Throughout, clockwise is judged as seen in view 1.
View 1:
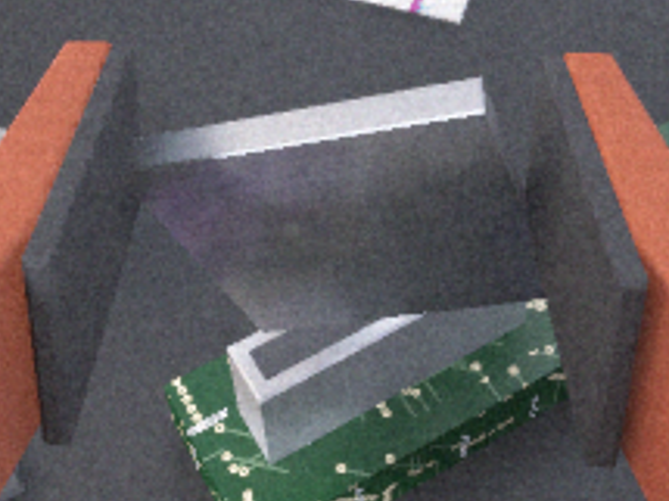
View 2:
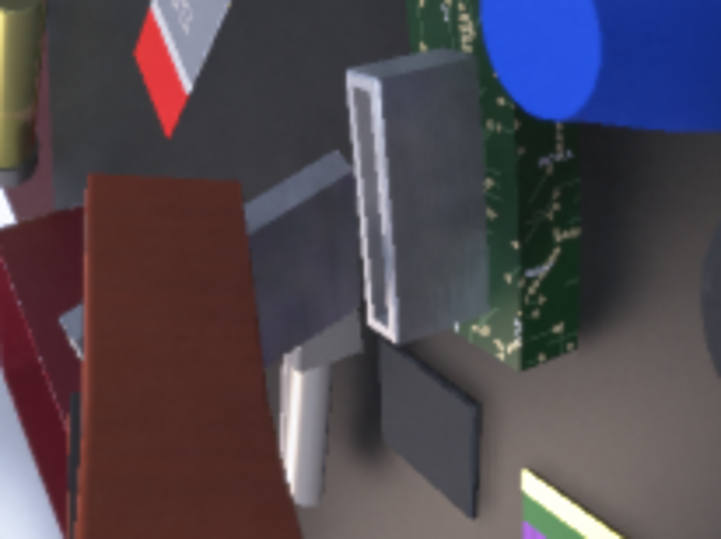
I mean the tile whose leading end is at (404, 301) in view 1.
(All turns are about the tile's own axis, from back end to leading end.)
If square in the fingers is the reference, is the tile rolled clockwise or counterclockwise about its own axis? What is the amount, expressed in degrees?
Counterclockwise, 1°
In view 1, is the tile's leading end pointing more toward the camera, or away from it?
Away
